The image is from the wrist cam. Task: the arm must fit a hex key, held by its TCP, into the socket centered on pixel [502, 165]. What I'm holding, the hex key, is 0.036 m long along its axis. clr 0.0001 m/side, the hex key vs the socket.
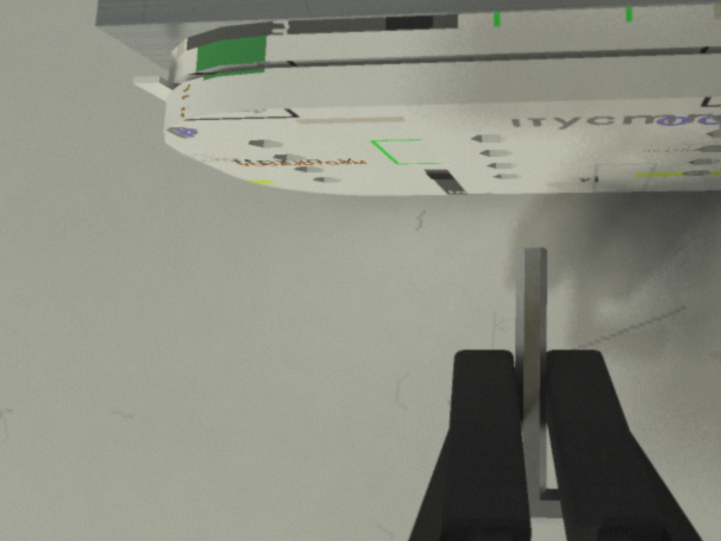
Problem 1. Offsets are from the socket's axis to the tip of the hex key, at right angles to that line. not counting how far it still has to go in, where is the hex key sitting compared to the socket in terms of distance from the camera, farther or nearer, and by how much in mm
farther, 3 mm
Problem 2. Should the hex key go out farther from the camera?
No
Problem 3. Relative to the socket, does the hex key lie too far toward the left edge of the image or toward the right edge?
It lies too far toward the right edge.
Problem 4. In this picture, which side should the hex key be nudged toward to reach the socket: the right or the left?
It should be nudged toward the left.
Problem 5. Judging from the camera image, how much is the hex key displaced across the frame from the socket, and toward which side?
4 mm toward the right
